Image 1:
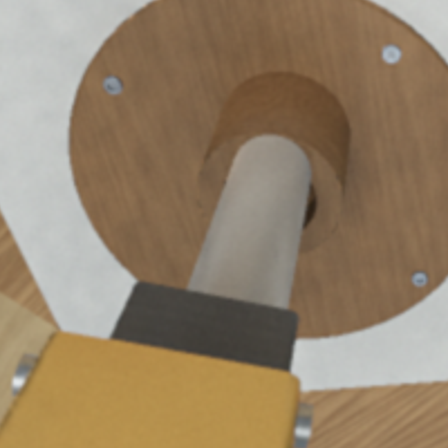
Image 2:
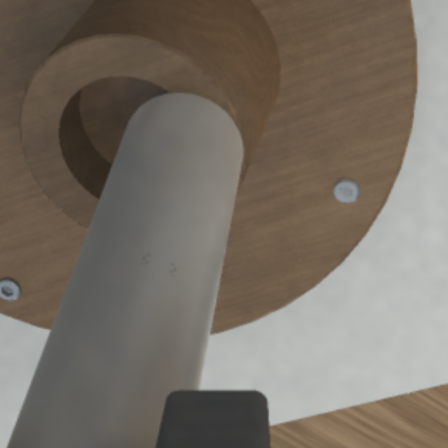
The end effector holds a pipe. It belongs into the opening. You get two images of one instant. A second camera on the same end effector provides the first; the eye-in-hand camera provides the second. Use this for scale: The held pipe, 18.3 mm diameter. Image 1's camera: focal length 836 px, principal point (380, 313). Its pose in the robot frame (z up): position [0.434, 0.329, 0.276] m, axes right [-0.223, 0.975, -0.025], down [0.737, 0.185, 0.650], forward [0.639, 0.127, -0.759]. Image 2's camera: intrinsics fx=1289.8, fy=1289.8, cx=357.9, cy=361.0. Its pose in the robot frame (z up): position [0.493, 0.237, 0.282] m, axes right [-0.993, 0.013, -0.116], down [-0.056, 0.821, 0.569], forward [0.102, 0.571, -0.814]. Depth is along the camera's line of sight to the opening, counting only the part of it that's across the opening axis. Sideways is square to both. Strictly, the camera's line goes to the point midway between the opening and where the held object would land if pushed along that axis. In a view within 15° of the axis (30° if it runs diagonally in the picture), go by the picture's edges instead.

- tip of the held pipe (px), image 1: (272, 171)
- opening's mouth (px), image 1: (269, 199)
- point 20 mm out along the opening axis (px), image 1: (258, 248)
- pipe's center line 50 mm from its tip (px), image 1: (241, 285)
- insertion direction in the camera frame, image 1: [0.02, -0.65, 0.76]
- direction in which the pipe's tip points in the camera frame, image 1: [0.01, -0.57, 0.82]
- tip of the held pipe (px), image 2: (183, 148)
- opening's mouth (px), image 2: (131, 146)
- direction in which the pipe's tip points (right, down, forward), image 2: [0.01, -0.57, 0.82]
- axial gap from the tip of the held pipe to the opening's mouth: 1.1 mm
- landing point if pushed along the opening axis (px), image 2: (185, 145)
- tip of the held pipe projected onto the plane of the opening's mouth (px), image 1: (272, 169)
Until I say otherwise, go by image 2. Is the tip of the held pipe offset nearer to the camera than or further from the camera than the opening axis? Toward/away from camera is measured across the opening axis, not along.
nearer
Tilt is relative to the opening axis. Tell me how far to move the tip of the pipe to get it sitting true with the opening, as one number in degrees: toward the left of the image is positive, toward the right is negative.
-5°
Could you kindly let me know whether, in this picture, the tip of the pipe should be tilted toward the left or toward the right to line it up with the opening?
The tip should be tilted toward the right.
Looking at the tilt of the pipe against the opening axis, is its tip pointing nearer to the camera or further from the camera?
further
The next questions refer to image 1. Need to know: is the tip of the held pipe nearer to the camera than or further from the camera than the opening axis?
nearer
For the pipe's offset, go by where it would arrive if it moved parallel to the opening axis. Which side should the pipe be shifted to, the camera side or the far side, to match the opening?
The far side, 8.5 mm.
